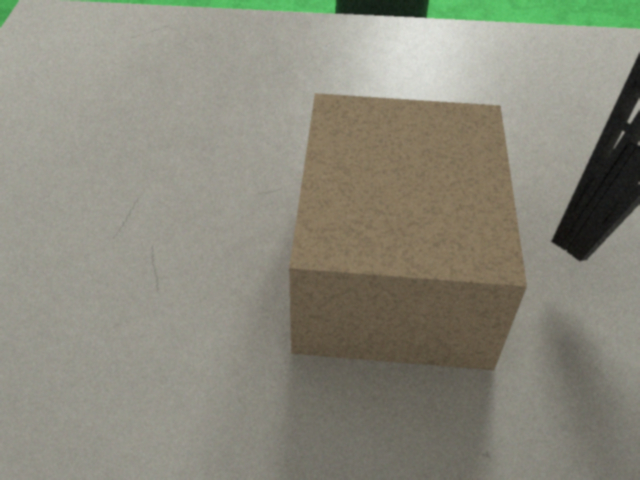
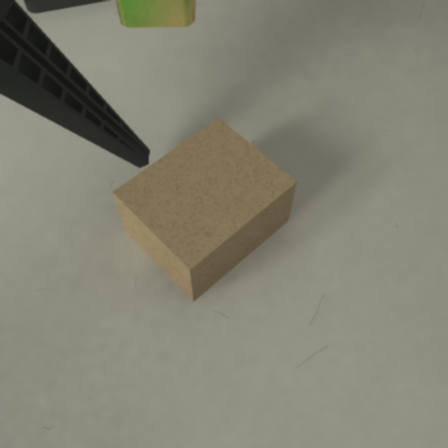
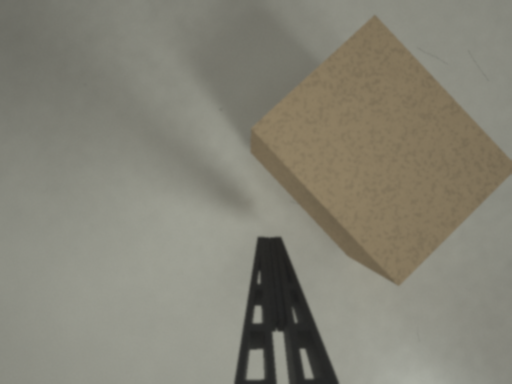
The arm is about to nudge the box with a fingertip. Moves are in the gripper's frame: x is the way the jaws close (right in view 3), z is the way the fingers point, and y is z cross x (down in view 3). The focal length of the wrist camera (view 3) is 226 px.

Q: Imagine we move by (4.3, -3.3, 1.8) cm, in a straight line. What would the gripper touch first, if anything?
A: The box

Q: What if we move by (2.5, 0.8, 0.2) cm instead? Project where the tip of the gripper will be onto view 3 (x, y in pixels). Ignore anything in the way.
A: (316, 250)
